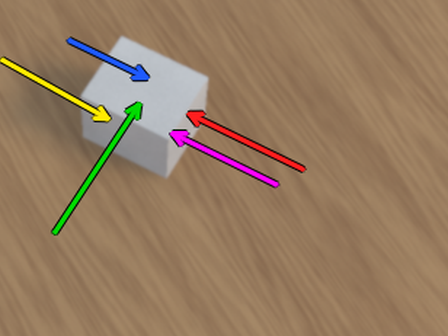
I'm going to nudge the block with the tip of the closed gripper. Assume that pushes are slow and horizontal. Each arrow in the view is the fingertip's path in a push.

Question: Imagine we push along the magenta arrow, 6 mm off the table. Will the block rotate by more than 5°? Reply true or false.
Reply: false
